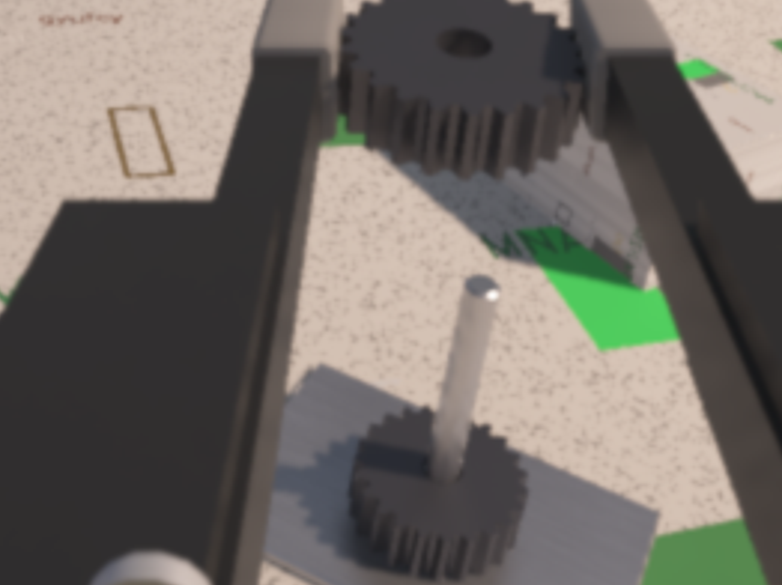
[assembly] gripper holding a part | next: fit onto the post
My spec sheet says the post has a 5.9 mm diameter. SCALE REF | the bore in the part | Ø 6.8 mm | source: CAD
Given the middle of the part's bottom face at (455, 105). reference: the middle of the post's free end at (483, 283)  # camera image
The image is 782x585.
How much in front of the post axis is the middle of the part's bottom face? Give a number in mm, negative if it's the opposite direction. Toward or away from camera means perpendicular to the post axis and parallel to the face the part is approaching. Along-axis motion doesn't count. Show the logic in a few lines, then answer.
Leading end at (455, 105), post at (483, 283)
Gap along the axis ≈ 43.4 mm
Pushed straight on, it lands at (400, 386)
Its miss has a component of 119.1 px toward the viewer
Scale that way ≈ 4.45 px/mm
Offset = 119.1 / 4.45 = 26.8 mm
Final answer: +26.8
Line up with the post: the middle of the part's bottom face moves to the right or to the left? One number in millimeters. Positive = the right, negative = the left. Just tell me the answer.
+8.5
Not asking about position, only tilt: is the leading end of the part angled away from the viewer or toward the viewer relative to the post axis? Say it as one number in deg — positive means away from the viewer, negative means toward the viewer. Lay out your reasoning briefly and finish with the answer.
Leading end at (455, 105)
10 mm back along its center line: (465, 33)
If it were straight, that would be at (470, 31)
The difference has a component of 3.4 px toward the viewer
At about 3.53 px/mm, that's 3.4 / 3.53 = 1.0 mm
Its back end leans asin(1.0 / 10) = 6° that way, so its leading end points away from the viewer
Final answer: +6
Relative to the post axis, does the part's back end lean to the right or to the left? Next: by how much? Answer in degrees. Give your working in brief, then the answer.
Leading end at (455, 105)
10 mm back along its center line: (465, 33)
If it were straight, that would be at (470, 31)
The difference has a component of 4.3 px to the left
At about 8.58 px/mm, that's 4.3 / 8.58 = 0.5 mm
Its back end leans asin(0.5 / 10) = 3° that way, so its leading end points to the right
Final answer: 3° left
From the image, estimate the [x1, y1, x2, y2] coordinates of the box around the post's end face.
[467, 273, 498, 293]
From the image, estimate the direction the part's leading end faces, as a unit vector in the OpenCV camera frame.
[-0.09, 0.88, 0.46]
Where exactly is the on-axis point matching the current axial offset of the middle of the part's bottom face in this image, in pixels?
(538, 32)
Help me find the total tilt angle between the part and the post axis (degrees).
6
